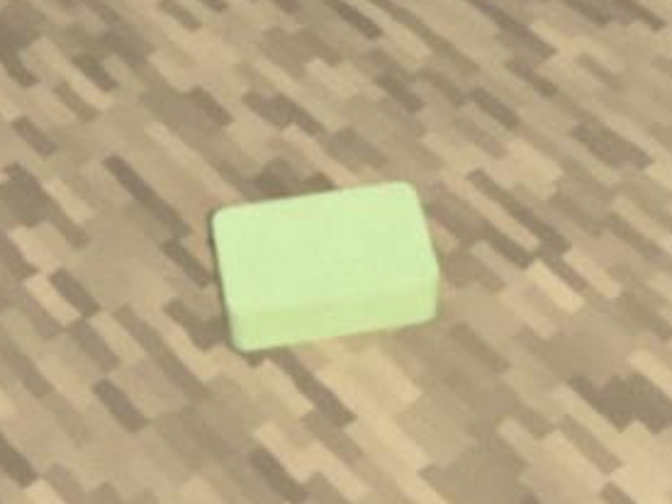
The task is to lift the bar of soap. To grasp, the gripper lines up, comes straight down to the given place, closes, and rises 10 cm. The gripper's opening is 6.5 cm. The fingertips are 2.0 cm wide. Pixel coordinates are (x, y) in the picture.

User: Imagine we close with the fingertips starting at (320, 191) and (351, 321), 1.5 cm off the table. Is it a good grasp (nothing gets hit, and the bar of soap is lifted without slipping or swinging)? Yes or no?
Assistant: Yes
